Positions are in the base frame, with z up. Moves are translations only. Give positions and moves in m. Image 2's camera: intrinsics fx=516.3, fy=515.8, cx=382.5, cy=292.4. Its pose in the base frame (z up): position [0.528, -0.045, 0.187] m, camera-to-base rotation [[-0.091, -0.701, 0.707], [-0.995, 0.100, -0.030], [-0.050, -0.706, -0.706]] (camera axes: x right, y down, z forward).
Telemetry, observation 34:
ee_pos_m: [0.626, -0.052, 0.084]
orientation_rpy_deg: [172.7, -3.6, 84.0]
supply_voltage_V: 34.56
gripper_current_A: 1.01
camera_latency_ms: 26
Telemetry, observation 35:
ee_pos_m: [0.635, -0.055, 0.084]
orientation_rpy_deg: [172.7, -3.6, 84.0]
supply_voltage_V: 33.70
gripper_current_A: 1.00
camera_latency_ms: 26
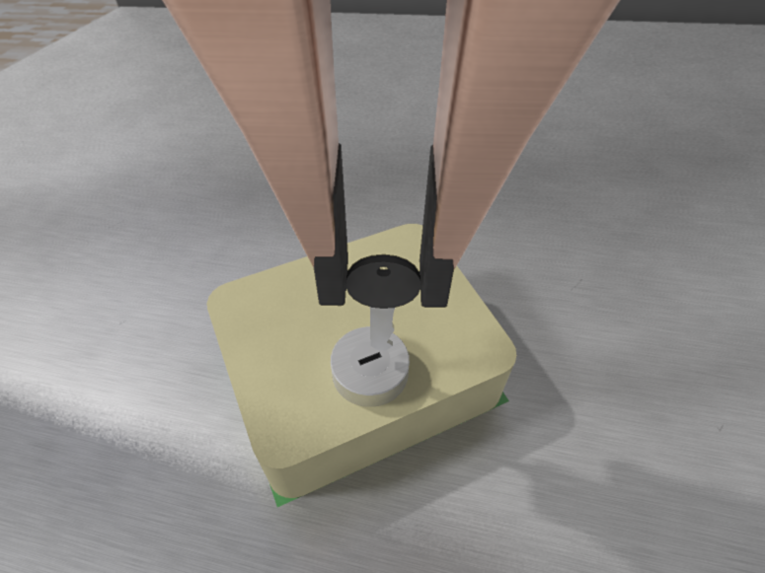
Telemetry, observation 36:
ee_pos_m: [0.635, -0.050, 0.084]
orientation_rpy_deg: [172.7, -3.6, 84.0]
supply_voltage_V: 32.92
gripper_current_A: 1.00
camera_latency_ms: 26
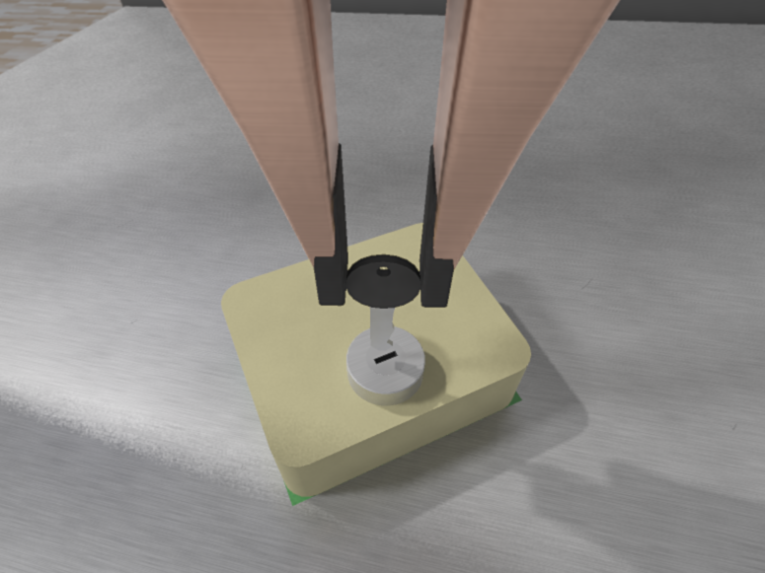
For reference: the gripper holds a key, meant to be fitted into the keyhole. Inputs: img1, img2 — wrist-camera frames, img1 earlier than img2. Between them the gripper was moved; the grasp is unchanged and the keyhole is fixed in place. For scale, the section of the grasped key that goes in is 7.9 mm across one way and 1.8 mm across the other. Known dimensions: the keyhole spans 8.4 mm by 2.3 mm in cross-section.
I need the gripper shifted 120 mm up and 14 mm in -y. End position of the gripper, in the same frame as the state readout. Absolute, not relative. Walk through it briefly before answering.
Now at [0.635, -0.050, 0.084]
Move by [0.000, -0.014, 0.120]
x: 0.635 + 0.000 = 0.635
y: -0.050 - 0.014 = -0.064
z: 0.084 + 0.120 = 0.204
=> [0.635, -0.064, 0.204]

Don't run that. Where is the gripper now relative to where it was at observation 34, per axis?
[0.009, 0.002, 0.000]
